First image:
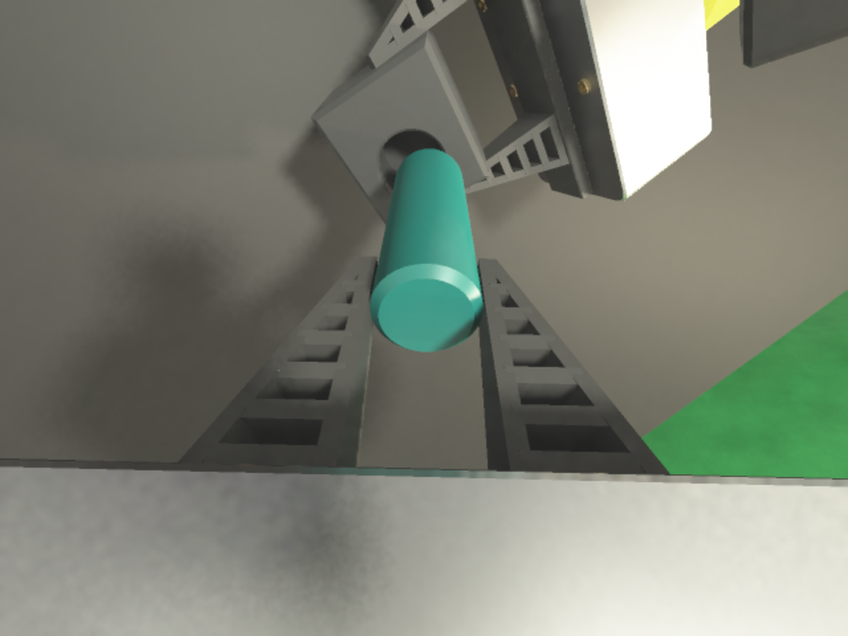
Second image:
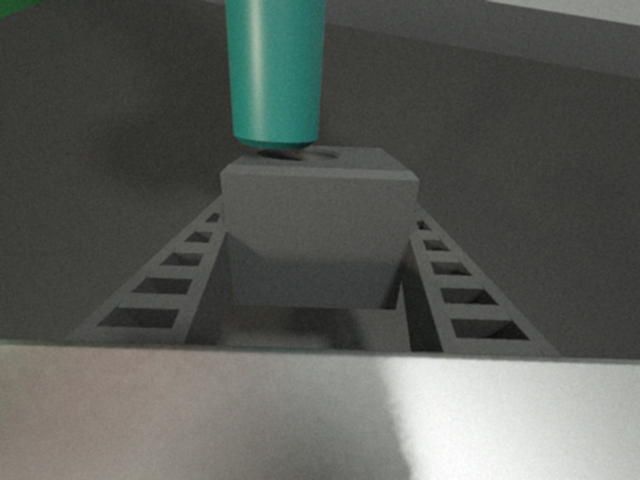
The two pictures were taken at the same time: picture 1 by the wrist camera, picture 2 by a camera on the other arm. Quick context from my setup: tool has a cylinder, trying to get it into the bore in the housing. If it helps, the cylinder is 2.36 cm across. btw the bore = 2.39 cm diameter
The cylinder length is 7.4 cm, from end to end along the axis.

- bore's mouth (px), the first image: x=412, y=167
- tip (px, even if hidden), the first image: x=429, y=182
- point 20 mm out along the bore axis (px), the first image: x=409, y=191
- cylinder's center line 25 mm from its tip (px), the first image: x=428, y=213
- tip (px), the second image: x=276, y=143
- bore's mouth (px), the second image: x=299, y=153
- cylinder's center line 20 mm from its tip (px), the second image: x=276, y=62
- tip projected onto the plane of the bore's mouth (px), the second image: x=276, y=154
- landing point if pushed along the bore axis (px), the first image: x=429, y=178

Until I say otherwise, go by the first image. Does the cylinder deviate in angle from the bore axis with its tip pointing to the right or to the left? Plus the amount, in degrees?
0 deg

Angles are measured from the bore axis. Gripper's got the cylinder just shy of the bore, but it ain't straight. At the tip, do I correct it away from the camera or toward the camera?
Toward

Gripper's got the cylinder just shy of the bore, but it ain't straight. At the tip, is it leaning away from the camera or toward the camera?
Away

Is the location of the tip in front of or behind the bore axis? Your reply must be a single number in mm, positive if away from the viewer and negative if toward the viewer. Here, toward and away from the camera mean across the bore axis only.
3.5
